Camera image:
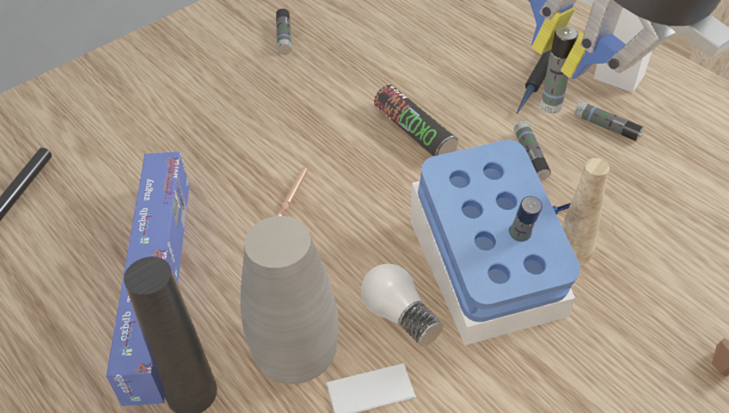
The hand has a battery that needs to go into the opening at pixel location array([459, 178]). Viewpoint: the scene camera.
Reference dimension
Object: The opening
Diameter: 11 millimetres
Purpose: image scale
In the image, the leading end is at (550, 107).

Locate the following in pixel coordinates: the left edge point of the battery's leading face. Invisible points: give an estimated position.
(540, 105)
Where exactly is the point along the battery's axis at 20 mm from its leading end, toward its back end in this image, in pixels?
(557, 75)
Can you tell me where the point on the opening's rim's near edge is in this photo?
(456, 186)
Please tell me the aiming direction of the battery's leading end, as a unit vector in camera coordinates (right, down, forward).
[0.01, 0.68, 0.74]
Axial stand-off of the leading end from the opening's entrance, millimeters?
46 mm
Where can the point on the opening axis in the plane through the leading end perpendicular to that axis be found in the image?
(472, 127)
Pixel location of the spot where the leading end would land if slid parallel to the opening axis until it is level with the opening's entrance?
(530, 159)
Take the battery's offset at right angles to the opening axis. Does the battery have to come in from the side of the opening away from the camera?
Yes
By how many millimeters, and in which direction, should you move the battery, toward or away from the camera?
26 mm toward the camera
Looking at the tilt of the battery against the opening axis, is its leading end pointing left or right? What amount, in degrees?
right, 6°
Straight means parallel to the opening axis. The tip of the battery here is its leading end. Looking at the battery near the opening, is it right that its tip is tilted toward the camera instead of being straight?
Yes
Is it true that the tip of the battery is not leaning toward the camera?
No
